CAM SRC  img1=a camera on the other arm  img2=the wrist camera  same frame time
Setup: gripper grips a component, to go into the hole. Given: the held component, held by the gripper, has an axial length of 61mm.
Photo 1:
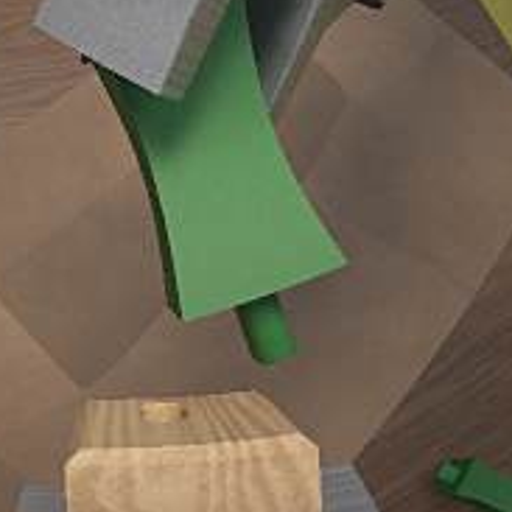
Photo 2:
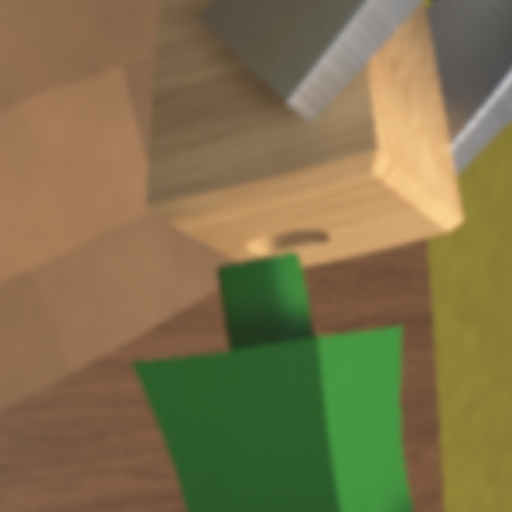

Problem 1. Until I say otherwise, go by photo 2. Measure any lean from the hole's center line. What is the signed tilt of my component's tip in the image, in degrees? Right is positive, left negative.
-7°
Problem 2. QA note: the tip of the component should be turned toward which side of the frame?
Right
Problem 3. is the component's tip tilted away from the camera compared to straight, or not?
no
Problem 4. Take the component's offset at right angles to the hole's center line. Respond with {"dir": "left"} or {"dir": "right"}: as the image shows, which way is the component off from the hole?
{"dir": "left"}
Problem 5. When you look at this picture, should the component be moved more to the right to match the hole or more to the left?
right
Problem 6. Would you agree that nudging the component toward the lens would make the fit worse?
Yes
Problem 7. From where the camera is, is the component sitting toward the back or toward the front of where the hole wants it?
front
